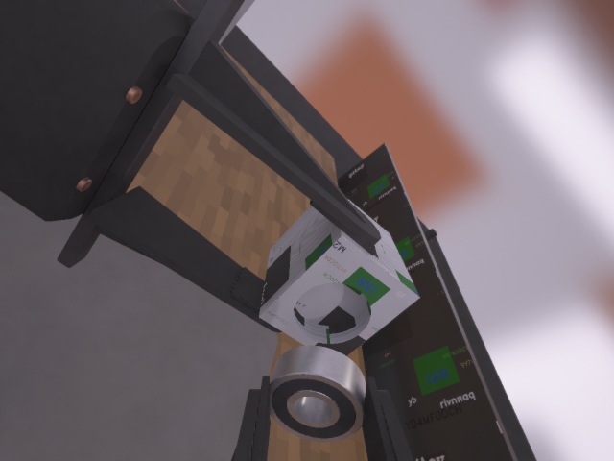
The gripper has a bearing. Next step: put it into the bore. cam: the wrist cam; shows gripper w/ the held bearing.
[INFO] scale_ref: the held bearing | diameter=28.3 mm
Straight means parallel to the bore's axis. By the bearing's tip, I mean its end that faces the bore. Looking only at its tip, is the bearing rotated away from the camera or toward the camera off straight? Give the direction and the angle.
Away from the camera, 2°

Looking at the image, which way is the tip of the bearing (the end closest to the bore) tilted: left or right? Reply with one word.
right

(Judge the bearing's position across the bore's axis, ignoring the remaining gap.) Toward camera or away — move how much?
3 mm toward the camera.

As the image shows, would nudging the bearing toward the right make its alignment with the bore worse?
No
